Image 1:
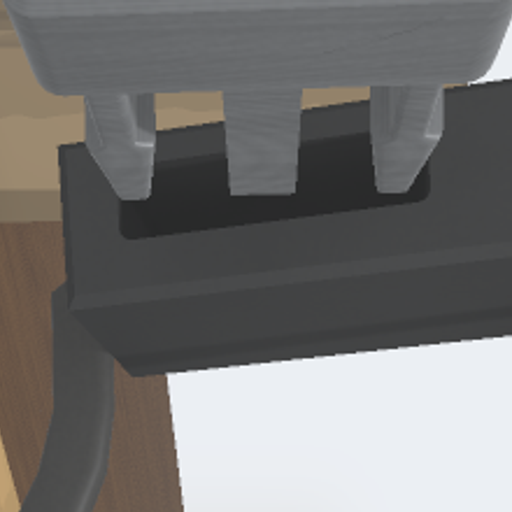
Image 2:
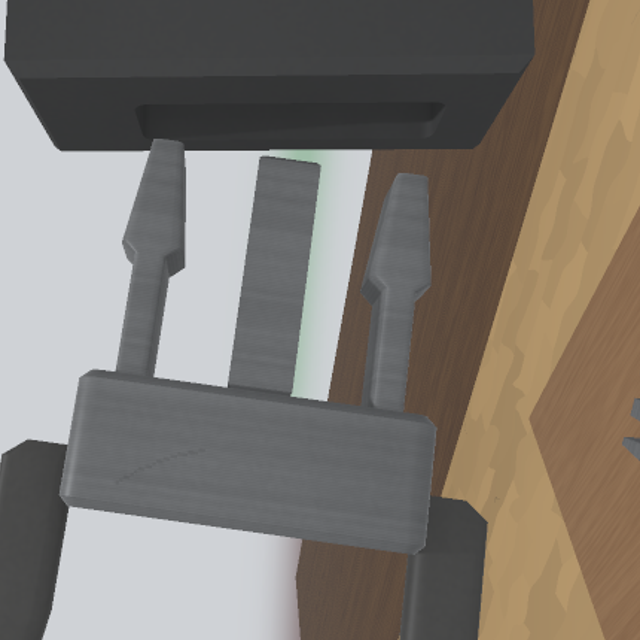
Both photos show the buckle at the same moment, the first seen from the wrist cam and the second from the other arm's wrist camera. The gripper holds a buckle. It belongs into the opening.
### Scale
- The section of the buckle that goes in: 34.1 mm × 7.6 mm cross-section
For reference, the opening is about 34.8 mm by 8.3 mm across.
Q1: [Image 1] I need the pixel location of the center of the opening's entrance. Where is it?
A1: [269, 183]

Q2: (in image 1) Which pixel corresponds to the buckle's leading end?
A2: [262, 159]

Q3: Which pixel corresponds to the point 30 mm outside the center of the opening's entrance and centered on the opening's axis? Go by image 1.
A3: [227, 39]

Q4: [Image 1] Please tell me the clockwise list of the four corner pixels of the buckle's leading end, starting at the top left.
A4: [117, 126], [409, 117], [409, 192], [118, 200]

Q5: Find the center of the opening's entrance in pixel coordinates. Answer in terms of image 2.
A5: [288, 122]

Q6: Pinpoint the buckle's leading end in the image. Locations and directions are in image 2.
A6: [287, 173]

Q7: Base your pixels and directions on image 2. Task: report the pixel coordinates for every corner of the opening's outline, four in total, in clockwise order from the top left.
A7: [132, 104], [448, 101], [431, 138], [144, 140]

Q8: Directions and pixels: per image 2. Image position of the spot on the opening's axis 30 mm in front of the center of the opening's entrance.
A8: [286, 378]

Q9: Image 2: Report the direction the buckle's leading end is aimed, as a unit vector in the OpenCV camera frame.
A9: [0.14, -0.98, 0.15]

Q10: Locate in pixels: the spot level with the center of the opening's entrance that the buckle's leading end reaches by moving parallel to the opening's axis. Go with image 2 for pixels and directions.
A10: [287, 122]

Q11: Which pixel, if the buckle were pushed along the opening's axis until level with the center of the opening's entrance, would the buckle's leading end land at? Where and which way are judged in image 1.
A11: [269, 182]

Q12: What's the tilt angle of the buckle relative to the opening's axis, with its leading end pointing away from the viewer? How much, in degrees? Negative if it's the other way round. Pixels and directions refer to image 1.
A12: +3.7

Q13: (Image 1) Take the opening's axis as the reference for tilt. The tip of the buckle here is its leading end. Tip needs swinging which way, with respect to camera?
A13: Toward the camera.

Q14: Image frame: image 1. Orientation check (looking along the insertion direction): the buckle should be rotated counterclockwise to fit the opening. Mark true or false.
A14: True

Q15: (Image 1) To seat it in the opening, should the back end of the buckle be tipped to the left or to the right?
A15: left

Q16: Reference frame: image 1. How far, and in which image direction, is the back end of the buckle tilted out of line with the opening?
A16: 6.3° to the right

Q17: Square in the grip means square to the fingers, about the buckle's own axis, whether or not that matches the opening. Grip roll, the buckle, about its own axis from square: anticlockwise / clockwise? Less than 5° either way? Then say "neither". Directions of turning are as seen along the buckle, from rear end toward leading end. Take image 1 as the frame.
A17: neither

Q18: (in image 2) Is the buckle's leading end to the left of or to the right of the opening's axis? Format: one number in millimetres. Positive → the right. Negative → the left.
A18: 0.0

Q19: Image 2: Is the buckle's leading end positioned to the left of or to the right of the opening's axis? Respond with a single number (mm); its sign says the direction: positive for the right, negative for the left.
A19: 0.0
